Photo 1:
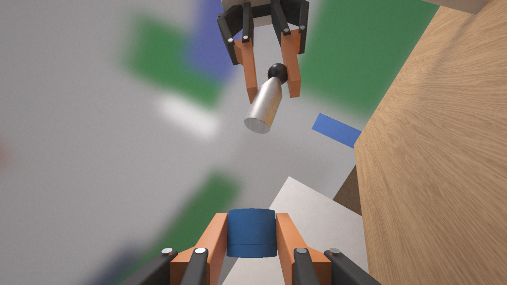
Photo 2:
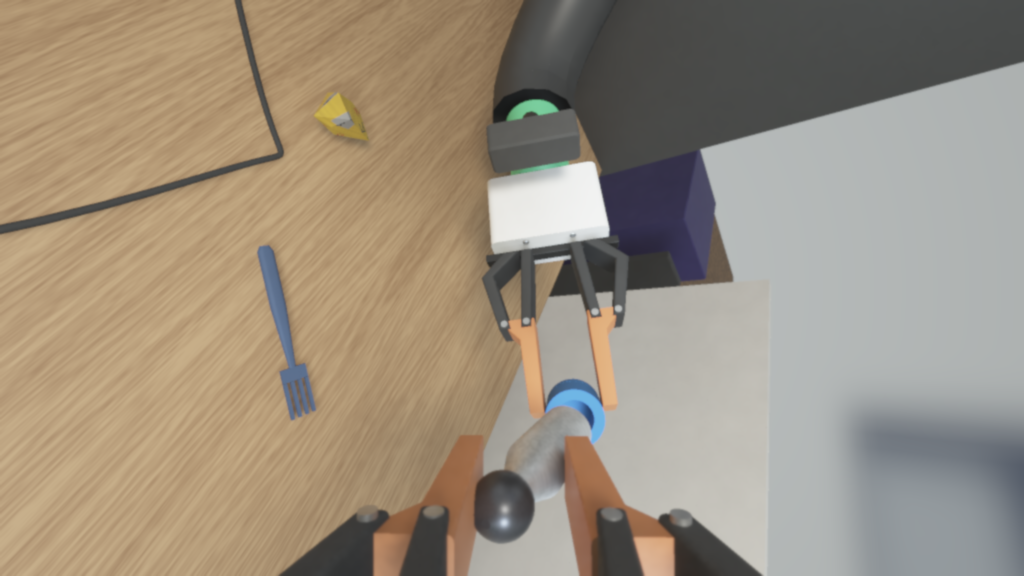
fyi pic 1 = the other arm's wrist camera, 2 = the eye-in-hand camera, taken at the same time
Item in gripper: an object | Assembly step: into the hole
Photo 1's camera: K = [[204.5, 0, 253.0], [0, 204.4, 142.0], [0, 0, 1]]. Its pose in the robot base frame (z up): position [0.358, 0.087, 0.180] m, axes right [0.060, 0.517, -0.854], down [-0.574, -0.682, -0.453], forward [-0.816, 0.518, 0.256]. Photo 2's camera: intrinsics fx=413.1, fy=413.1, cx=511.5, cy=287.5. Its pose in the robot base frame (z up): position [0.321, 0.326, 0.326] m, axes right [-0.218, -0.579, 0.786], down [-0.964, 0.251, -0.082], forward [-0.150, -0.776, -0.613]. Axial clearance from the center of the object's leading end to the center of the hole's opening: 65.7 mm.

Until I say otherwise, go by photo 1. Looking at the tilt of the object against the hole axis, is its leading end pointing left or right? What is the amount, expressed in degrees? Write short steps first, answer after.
Leading end at [256, 126]
50 mm back along its center line: [274, 83]
If it were straight, that would be at [256, 80]
The difference has a component of 18.3 px right
At about 1.07 px/mm, that's 18.3 / 1.07 = 17.1 mm
Its back end leans asin(17.1 / 50) = 20° that way, so its leading end points left
=> 20 deg left
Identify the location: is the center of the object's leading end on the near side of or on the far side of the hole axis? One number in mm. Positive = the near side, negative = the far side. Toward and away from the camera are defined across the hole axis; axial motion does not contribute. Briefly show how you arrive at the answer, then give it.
Photo 1: leading end at [256, 126], hole at [251, 211]
Photo 2: leading end at [566, 430], hole at [574, 419]
Let g be the gap along the axis, d the offset away from photo 1's camera, and s the offset to the right in photo 1
s ≈ 3.8 mm
In photo 1 it looks 67.2 mm out along the axis: 0.99 g - 0.12 d = 67.2
In photo 2 it looks 4.4 mm out along the axis: 0.31 g + 0.95 d + 0.02 s = 4.4
Solving: g = 65.8 mm, d = -16.9 mm
=> 16.9
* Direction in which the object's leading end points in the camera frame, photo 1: [-0.34, 0.84, -0.42]
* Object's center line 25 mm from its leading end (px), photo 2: [545, 454]
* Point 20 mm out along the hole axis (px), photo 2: [576, 430]
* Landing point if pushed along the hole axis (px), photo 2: [564, 392]
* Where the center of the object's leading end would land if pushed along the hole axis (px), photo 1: [257, 208]
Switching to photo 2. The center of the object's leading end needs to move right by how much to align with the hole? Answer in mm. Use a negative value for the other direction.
4.7
